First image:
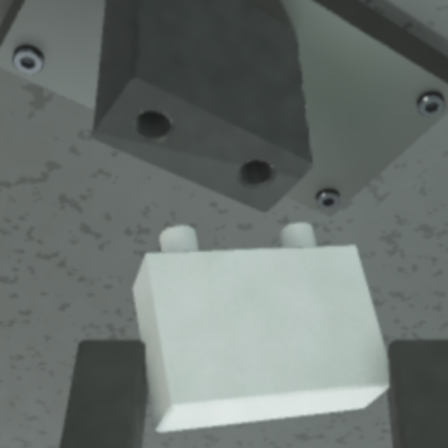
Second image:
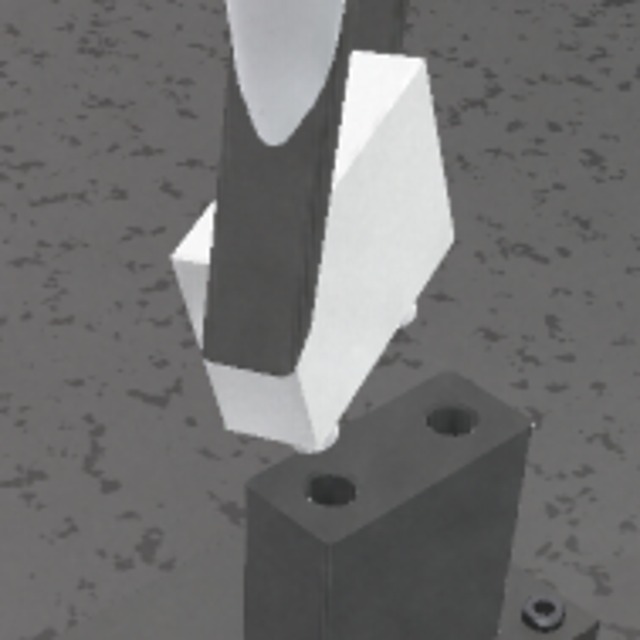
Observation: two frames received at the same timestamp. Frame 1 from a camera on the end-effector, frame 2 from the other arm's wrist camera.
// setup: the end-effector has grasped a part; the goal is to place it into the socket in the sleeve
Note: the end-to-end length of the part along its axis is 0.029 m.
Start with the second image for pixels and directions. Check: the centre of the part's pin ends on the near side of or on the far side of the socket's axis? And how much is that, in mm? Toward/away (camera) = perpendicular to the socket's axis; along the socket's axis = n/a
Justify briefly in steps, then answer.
The second image: leading end at (354, 376), socket at (392, 451)
The first image: leading end at (237, 230), socket at (206, 151)
Let g be the gap along the axis, d the offset away from the second image's camera, and s the offset to the right in the second image
s ≈ -4.9 mm
In the second image it looks 7.7 mm out along the axis: 0.79 g + 0.62 d + 0.01 s = 7.7
In the first image it looks 4.6 mm across the axis (right is positive): -0.99 d - 0.17 s = 4.6
Solving: g = 12.8 mm, d = -3.8 mm
Final answer: Near side, 3.8 mm
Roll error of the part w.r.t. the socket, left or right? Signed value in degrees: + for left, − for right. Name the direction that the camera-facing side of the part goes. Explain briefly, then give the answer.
Across its leading end, its midline runs from (333, 372) to (375, 380)
Matched to the socket, that would run from (338, 367) to (371, 385)
So it's rolled about 19° right
Final answer: -19
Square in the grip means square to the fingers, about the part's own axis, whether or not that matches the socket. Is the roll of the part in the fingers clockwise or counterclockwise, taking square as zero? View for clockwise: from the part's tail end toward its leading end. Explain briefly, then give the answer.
Across its leading end, its midline runs from (333, 372) to (375, 380)
Square in the fingers, that would run from (331, 377) to (378, 375)
So it's rolled about 18° clockwise
Final answer: Clockwise
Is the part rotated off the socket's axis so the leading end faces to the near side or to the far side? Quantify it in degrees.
Far side, 7°
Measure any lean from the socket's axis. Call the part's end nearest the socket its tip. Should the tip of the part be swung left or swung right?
It should be swung left.
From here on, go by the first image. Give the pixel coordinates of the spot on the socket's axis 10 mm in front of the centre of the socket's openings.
(207, 197)
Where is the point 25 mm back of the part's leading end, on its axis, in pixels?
(270, 379)
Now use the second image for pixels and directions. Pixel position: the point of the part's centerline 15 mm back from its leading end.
(329, 268)
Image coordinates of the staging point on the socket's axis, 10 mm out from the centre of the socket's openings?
(399, 381)
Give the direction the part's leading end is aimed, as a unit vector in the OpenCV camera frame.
[0.21, 0.61, 0.76]
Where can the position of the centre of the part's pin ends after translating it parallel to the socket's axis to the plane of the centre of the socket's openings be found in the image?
(348, 469)
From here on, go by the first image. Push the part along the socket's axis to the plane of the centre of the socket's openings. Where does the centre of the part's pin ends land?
(234, 170)
